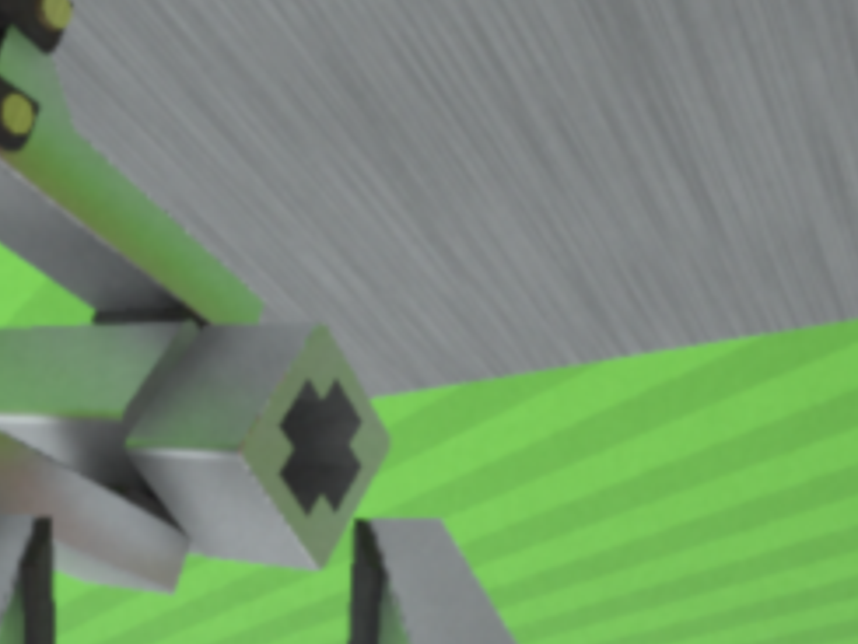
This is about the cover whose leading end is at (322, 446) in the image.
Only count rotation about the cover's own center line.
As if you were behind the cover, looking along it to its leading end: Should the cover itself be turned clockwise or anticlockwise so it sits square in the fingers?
clockwise
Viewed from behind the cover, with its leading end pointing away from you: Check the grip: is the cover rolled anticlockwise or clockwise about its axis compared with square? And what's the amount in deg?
anticlockwise, 20°
